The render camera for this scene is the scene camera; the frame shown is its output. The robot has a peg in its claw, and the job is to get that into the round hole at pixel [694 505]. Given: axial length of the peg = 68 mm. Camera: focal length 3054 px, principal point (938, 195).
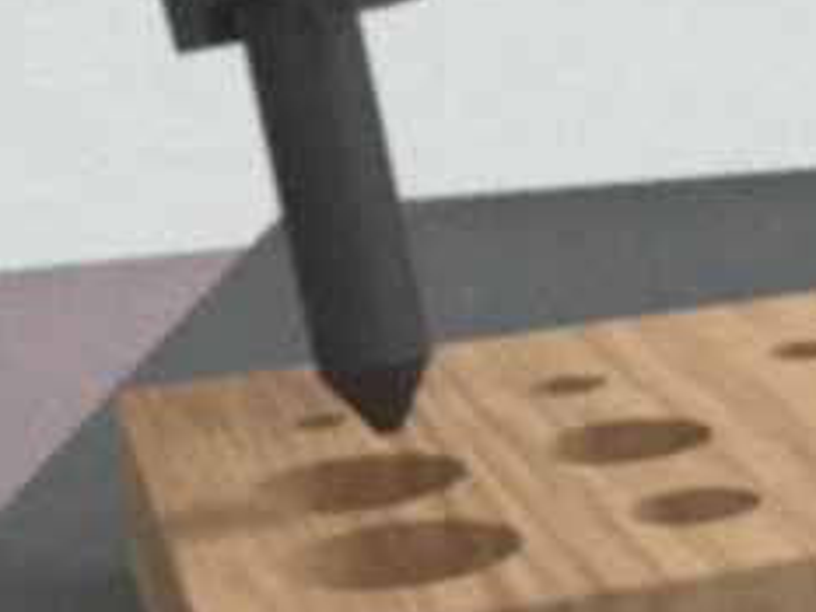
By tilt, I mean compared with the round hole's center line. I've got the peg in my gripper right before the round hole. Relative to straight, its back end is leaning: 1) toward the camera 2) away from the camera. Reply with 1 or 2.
2
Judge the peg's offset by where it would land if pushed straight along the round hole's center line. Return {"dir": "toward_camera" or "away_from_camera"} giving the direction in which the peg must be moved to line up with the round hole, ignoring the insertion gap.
{"dir": "toward_camera"}
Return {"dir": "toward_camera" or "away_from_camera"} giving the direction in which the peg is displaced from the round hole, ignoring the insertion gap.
{"dir": "away_from_camera"}
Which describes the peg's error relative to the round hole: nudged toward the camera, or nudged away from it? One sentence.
It's nudged away from the camera.
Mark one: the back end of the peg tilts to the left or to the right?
left
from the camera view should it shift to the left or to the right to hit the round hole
to the right
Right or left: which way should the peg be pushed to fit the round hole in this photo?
It should be pushed to the right.
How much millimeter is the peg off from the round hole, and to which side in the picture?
33.2 mm to the left
